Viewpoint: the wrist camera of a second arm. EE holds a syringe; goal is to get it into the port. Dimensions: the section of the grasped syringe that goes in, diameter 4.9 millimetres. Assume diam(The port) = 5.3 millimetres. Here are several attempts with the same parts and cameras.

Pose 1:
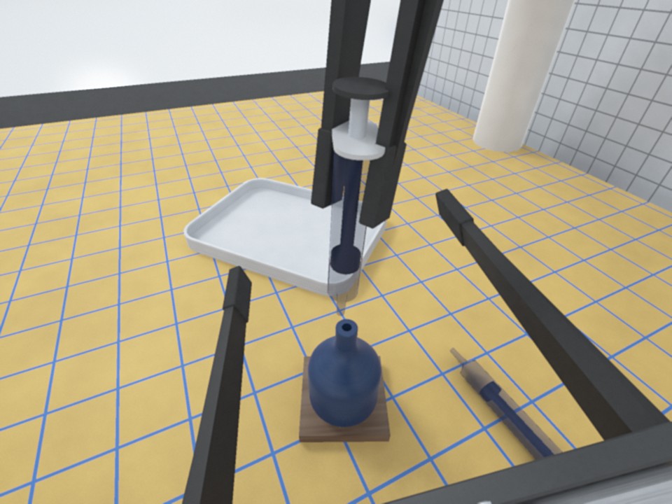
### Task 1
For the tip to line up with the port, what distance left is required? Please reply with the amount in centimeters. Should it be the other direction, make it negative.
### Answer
-0.4
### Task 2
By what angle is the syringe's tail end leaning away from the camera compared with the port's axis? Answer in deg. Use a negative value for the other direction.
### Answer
-1
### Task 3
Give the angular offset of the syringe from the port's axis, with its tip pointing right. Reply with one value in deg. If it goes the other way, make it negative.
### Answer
-2
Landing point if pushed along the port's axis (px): (339, 330)
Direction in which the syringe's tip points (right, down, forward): [-0.05, 0.75, 0.66]

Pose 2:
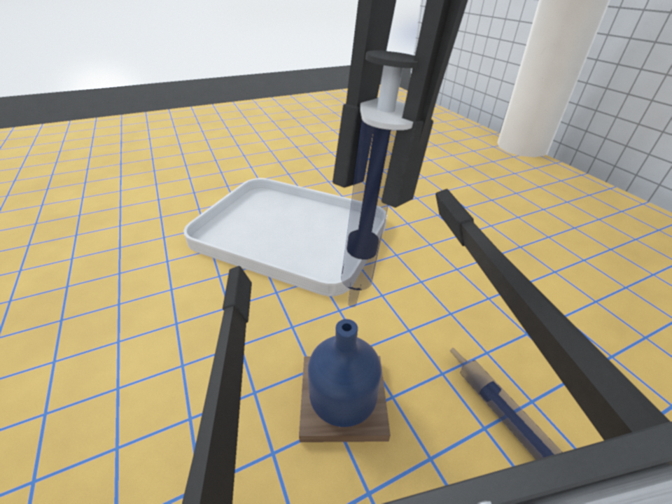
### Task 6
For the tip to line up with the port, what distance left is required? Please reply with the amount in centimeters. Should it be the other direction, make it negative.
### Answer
0.2
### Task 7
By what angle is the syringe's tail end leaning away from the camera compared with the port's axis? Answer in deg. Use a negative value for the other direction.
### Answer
2
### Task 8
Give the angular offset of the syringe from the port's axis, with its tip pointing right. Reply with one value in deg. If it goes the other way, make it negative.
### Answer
-4
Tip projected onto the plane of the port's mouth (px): (350, 331)
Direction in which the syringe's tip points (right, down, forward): [-0.09, 0.78, 0.61]

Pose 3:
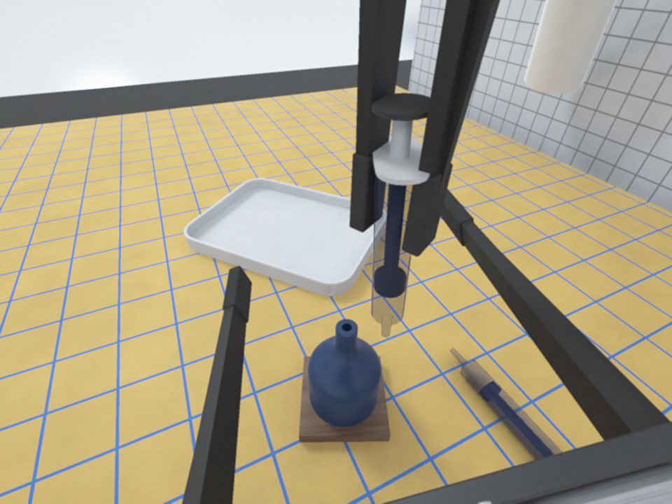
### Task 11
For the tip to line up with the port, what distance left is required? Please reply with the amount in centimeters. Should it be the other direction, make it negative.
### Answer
1.9
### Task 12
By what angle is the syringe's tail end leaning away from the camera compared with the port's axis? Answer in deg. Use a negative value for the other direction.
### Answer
-2
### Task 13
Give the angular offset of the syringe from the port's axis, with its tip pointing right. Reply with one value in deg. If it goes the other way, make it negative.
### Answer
3
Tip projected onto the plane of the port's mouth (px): (382, 350)
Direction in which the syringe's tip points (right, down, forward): [0.05, 0.75, 0.66]

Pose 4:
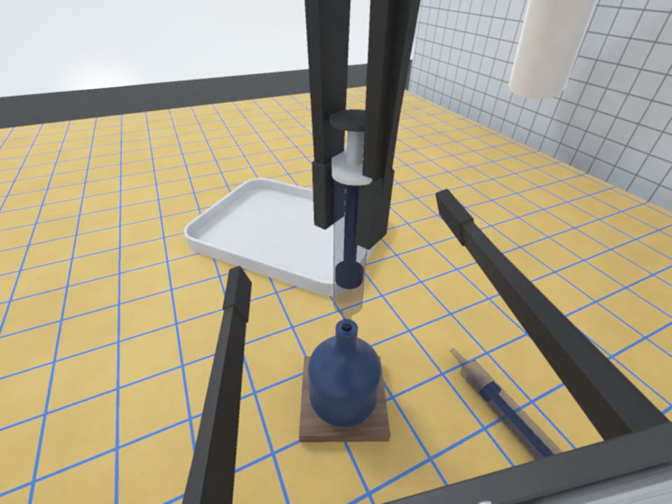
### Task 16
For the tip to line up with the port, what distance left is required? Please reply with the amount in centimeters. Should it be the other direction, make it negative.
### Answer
0.0
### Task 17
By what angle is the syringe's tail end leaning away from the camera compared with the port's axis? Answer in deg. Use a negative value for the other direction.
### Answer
0
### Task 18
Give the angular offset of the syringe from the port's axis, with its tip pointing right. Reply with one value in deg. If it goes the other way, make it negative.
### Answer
0
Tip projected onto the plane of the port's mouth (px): (346, 329)
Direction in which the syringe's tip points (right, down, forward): [-0.01, 0.77, 0.63]

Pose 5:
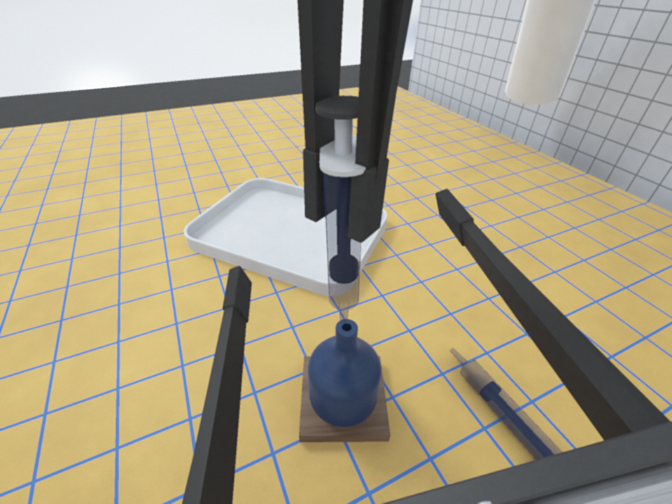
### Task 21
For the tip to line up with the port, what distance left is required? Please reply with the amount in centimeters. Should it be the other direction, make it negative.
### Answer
-0.2
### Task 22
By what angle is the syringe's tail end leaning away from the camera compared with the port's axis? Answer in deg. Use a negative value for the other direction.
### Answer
-2
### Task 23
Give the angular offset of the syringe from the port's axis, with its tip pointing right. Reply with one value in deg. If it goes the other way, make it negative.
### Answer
2
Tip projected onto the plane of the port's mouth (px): (343, 330)
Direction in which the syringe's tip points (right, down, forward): [0.02, 0.75, 0.66]

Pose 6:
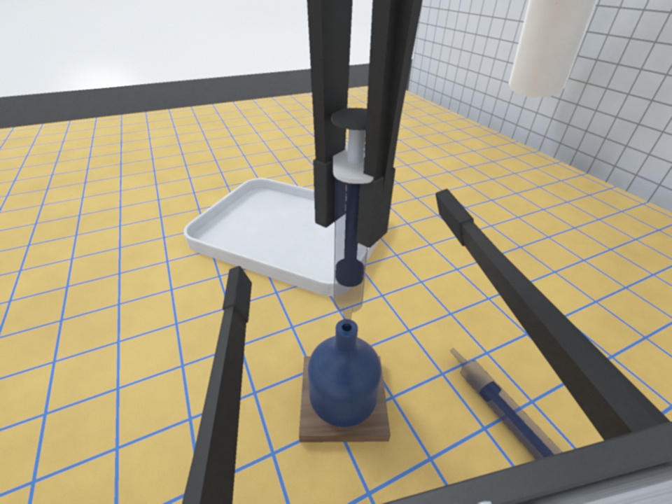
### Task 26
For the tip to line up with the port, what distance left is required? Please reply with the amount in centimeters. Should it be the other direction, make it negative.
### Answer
0.0
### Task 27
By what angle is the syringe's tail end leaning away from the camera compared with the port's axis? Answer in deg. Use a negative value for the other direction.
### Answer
0
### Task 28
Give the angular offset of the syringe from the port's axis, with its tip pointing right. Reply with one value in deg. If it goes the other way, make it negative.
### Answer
0
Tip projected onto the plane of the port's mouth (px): (346, 327)
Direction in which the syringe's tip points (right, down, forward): [-0.01, 0.77, 0.64]

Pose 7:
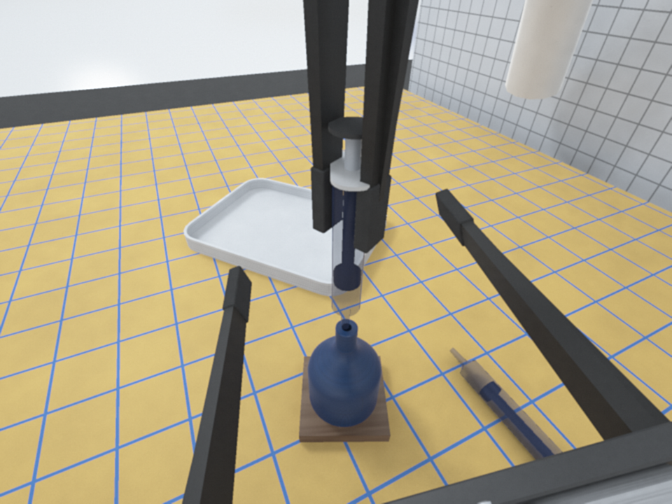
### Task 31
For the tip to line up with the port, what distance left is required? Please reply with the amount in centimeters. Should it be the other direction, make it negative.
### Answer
-0.1
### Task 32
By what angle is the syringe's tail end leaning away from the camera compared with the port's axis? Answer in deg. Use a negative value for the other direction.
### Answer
0
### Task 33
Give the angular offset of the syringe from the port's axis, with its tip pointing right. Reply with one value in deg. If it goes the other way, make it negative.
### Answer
0
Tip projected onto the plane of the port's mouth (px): (344, 326)
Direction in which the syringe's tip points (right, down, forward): [-0.01, 0.77, 0.64]

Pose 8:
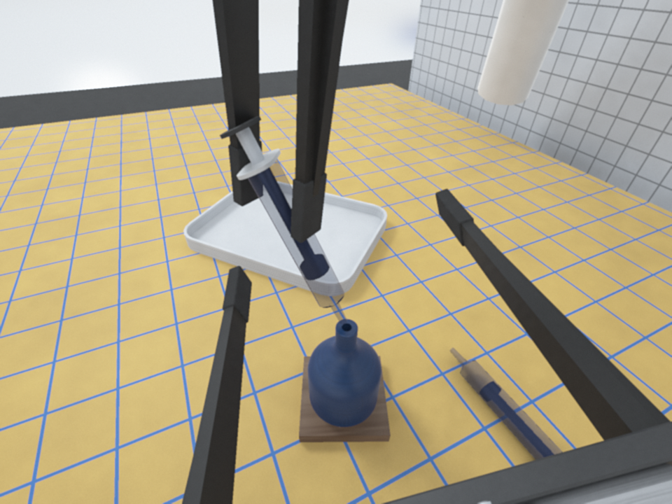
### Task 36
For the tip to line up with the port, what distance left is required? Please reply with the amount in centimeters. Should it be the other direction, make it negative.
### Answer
-0.2
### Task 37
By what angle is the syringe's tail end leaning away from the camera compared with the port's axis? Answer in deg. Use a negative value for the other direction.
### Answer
9
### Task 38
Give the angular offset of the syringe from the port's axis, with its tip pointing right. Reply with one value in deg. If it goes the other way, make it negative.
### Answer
24
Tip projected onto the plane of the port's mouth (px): (343, 325)
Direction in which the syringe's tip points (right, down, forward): [0.39, 0.81, 0.45]
